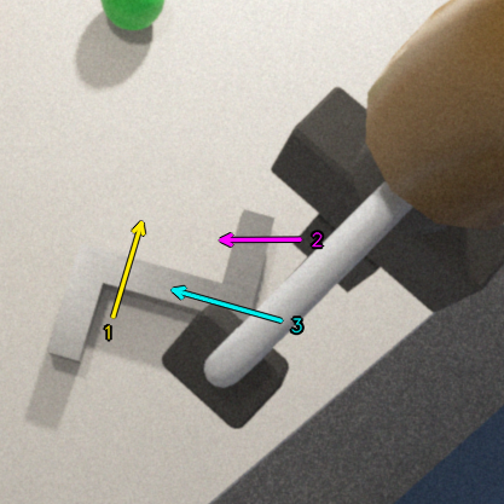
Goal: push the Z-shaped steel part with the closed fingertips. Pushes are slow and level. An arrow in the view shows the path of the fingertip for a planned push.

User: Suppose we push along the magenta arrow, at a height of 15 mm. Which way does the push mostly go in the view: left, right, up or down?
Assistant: left

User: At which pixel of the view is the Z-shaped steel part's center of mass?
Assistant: [162, 286]

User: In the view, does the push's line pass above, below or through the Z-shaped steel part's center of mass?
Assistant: Above it

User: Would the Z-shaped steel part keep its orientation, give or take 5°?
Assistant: No
